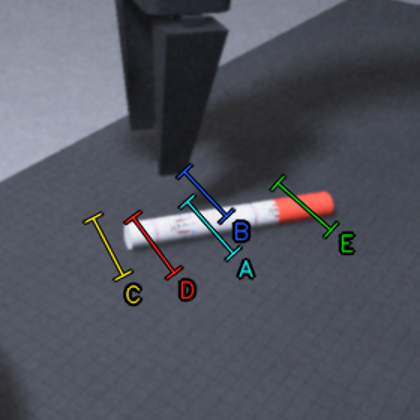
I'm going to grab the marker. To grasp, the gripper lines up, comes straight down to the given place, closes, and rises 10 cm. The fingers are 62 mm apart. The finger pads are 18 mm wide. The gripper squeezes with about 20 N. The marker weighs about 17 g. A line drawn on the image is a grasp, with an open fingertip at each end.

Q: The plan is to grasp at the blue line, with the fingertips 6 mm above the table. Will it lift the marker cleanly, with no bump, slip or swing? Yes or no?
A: No
